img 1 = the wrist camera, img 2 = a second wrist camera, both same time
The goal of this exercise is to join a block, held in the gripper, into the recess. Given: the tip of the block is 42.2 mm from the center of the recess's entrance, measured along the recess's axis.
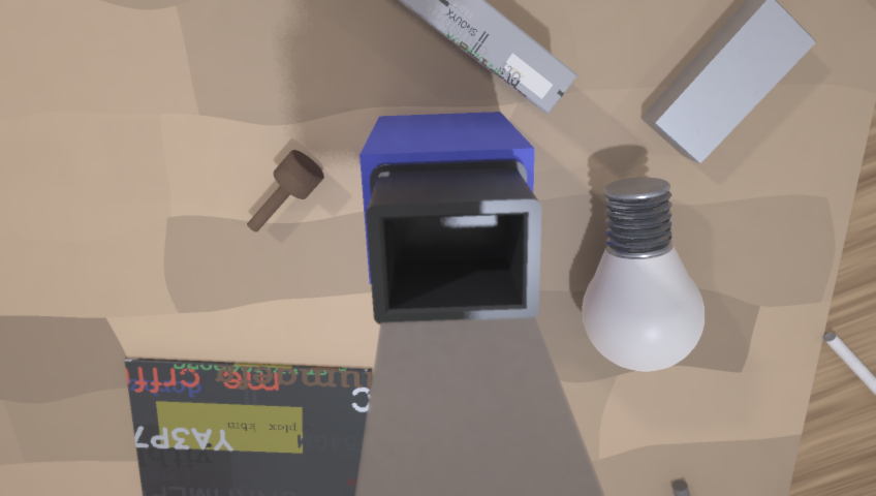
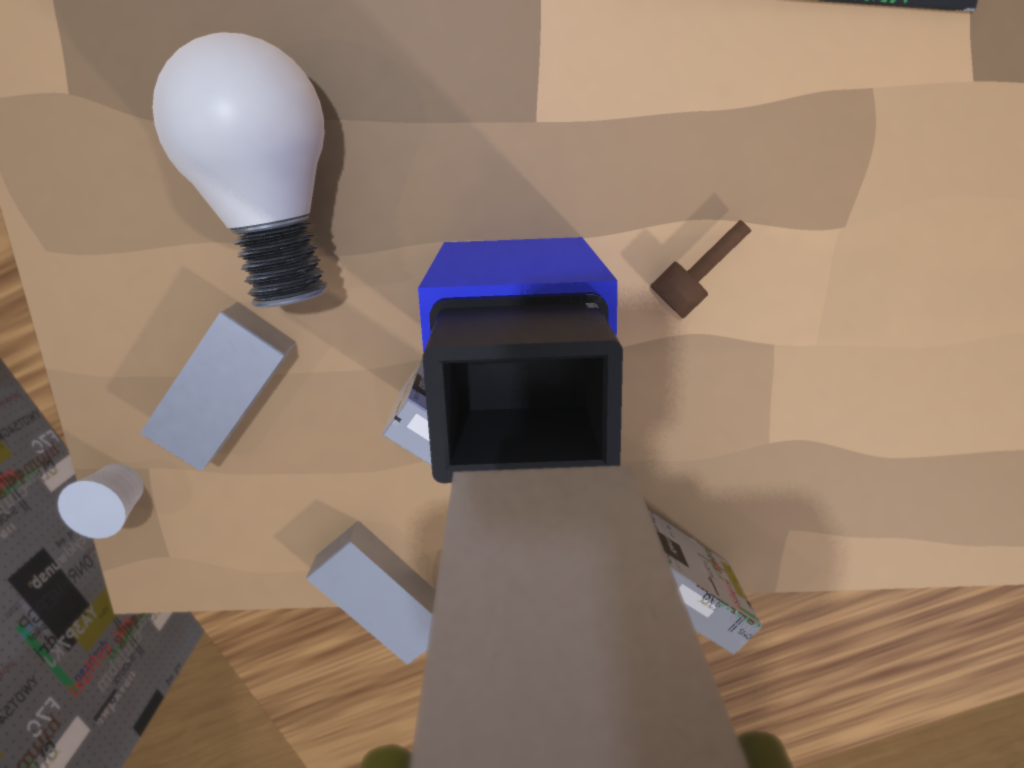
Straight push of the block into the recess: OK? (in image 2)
Yes. It's lined up and straight, so guide it straight in.
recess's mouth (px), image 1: (455, 264)
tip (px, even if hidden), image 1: (458, 360)
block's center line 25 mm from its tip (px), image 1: (469, 458)
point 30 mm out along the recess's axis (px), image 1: (462, 322)
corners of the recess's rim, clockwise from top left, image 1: (382, 220), (525, 215), (523, 306), (388, 311)
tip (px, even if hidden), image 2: (542, 514)
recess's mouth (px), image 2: (524, 414)
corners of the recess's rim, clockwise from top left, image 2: (441, 364), (603, 358), (602, 461), (449, 467)
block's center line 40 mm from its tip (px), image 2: (566, 731)
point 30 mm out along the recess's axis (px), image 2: (529, 482)
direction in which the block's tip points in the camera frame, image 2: [-0.01, -0.34, 0.94]
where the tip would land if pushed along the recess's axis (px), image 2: (531, 410)
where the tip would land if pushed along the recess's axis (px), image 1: (448, 268)
